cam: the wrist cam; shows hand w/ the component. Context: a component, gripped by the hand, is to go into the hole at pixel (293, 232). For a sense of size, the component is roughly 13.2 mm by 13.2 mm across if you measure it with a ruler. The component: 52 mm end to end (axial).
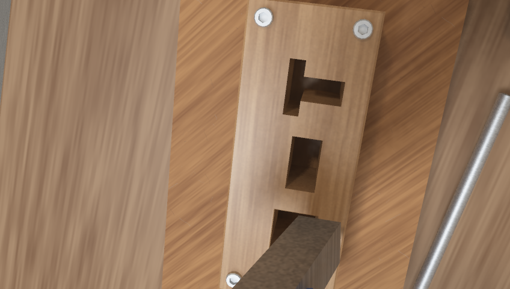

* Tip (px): (319, 238)
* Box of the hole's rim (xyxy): [269, 209, 318, 255]
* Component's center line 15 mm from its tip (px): (302, 261)
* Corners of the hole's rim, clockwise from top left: (274, 209), (318, 216), (311, 255), (269, 248)
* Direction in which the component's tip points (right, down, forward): [0.43, -0.25, 0.87]
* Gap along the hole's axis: 10.1 mm
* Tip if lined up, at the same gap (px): (291, 247)
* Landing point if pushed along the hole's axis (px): (319, 224)
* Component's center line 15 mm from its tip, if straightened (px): (317, 263)
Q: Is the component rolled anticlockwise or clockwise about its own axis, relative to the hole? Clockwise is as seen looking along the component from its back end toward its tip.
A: Anticlockwise
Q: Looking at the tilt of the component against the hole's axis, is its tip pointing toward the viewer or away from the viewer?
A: Toward
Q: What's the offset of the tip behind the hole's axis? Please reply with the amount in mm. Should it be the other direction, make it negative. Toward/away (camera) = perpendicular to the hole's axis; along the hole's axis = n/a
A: -4.1
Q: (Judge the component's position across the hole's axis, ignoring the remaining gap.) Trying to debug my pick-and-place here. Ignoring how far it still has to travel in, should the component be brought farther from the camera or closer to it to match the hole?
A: Farther
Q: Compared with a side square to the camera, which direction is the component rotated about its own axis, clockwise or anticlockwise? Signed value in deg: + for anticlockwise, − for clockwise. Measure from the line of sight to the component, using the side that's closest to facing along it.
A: 31.1
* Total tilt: 16.6 degrees
